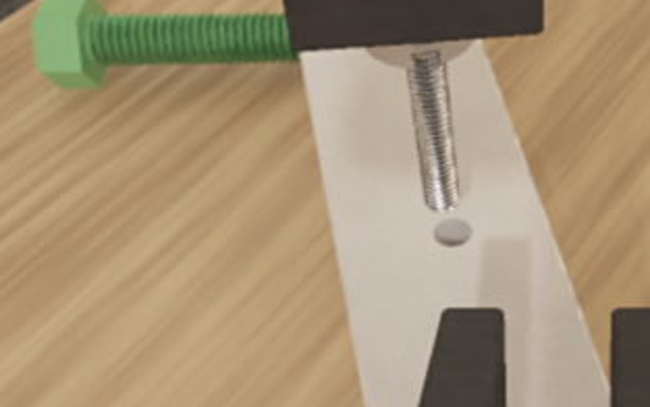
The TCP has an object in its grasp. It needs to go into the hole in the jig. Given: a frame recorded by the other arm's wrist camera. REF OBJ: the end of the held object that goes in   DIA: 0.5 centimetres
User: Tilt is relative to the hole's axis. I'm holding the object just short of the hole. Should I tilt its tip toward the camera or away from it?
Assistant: Toward the camera.
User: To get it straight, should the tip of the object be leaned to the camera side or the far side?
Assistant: Lean it 2° to the camera side.
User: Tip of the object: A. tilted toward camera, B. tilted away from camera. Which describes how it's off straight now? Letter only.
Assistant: B
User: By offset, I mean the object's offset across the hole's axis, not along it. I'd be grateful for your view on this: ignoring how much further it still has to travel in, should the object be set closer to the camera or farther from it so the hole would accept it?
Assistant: farther
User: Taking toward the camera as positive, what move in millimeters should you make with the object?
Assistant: -2.0 mm
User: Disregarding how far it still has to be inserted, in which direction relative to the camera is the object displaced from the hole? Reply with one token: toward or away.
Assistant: toward
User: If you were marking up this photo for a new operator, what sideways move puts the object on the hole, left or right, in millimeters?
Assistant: Right, 1.0 mm
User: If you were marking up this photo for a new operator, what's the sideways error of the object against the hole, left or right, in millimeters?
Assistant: Left, 1.0 mm
